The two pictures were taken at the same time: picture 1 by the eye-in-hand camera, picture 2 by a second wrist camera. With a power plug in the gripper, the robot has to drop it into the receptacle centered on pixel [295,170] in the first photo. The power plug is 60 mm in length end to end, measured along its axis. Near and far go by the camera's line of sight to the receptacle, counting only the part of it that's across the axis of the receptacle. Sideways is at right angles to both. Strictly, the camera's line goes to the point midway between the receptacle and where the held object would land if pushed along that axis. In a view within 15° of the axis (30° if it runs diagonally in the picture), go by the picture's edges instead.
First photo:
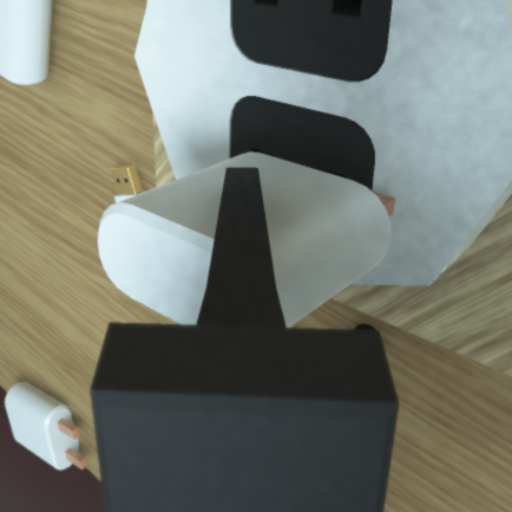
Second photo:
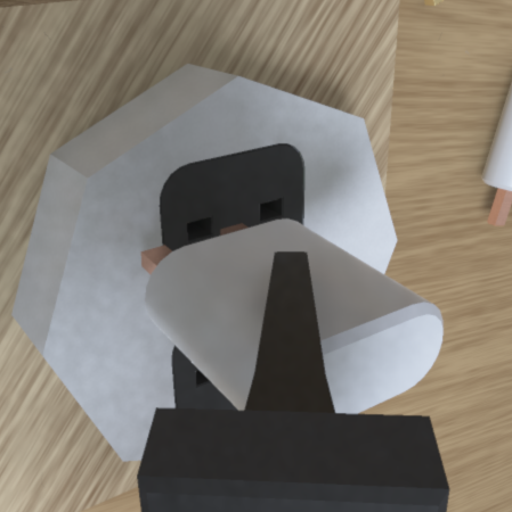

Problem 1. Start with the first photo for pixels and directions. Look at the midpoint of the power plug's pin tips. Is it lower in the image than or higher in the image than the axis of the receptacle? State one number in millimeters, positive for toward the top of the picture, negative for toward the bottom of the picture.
-9.9
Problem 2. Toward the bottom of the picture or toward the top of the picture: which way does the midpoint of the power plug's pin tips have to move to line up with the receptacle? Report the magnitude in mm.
9.9 mm up
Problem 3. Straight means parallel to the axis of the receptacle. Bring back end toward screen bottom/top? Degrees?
Toward screen bottom, 3.6°
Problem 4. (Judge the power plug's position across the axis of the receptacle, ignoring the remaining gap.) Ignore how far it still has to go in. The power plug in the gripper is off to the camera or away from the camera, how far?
To the camera, 12.3 mm.
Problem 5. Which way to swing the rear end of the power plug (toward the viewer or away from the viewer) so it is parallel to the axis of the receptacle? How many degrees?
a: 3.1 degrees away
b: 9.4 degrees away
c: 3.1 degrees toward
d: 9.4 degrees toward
a
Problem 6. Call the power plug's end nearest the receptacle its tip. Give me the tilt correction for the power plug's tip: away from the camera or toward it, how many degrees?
Toward the camera, 3.1°
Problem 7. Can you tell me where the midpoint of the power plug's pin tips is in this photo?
(340, 188)
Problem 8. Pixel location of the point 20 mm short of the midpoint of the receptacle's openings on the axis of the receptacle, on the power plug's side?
(248, 197)
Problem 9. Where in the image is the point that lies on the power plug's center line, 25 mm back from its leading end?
(281, 219)
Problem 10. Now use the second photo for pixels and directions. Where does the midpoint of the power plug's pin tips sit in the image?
(192, 243)
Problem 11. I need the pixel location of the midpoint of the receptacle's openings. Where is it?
(237, 219)
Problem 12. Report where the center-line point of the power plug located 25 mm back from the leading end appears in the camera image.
(250, 289)
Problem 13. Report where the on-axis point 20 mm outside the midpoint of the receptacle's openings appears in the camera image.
(284, 244)
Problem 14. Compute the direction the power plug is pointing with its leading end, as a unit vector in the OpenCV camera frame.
[-0.52, -0.44, 0.74]
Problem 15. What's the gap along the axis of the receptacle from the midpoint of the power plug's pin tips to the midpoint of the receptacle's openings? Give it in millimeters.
4.2 mm
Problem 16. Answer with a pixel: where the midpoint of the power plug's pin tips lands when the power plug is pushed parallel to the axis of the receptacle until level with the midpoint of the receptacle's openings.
(183, 238)
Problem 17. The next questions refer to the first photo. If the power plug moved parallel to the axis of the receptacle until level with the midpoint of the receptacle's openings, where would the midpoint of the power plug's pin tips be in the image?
(349, 182)
